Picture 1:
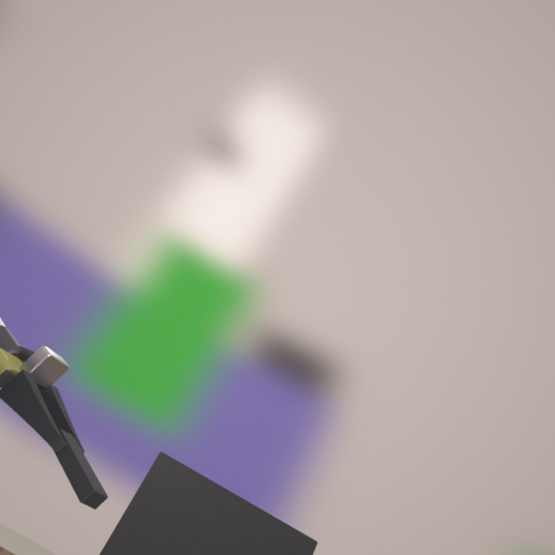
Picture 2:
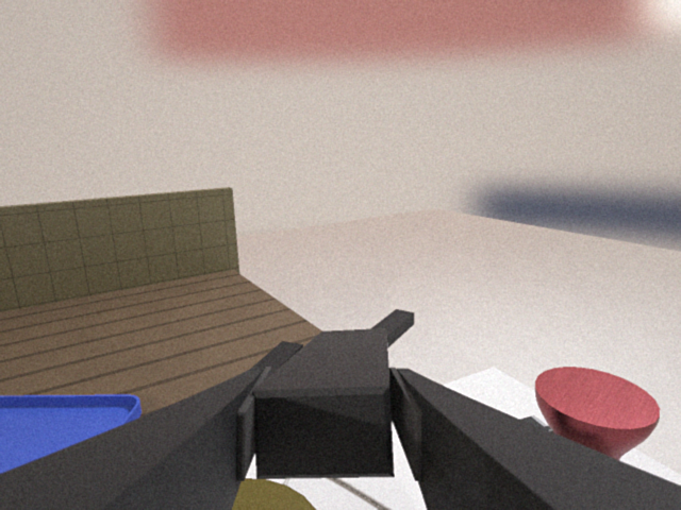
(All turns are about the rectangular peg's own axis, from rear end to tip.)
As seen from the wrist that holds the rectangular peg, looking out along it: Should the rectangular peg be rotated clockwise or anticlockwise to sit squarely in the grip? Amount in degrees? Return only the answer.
Clockwise, 4°
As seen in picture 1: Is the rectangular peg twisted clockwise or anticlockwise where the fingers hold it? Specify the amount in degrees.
Clockwise, 4°
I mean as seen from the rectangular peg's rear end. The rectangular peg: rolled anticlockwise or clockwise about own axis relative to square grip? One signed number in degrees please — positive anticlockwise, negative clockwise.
4
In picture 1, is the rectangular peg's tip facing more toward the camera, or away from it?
Toward
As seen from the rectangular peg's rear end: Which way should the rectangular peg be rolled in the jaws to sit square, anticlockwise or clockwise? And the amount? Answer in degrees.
Clockwise, 4°
